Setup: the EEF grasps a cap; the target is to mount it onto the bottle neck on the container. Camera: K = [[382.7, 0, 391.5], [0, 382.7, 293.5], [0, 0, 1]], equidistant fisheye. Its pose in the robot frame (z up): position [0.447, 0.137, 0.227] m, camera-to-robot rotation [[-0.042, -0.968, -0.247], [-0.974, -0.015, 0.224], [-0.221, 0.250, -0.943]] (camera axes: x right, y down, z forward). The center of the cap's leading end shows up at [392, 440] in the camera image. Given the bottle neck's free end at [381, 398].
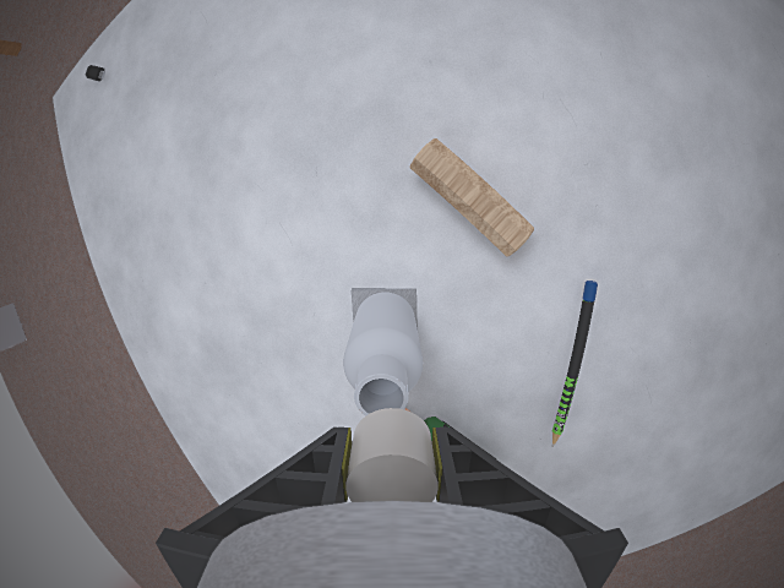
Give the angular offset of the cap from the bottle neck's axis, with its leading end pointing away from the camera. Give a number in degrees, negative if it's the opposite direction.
0
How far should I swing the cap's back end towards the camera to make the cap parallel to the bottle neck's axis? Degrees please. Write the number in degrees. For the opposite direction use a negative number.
0
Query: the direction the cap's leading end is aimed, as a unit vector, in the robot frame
[0.00, 0.22, -0.98]
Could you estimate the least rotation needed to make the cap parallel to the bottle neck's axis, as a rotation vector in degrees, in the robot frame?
[0, 0, 0]
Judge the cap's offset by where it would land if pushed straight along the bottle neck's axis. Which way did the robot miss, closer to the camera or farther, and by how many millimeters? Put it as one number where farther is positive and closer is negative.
+2.0 mm
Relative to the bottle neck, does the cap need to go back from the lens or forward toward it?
Forward toward the lens, 2.0 mm.
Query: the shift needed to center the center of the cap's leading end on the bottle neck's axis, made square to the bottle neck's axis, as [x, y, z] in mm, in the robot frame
[2.3, 4.1, 0.9]
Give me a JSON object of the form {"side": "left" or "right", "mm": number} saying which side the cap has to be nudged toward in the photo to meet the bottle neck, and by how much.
{"side": "left", "mm": 4.3}
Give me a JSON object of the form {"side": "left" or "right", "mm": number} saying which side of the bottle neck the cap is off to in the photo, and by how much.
{"side": "right", "mm": 4.3}
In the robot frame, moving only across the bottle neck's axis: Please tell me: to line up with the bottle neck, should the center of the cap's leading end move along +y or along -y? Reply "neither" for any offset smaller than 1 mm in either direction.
+y
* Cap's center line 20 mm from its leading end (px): [392, 478]
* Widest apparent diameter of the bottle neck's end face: 52 px
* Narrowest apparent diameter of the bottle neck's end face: 45 px
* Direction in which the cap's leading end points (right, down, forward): [0.00, -0.25, 0.97]
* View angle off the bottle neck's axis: 30°
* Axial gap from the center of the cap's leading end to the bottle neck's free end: 25.3 mm
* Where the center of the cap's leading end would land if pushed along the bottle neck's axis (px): [392, 402]
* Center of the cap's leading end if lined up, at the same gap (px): [379, 435]
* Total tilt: 0°
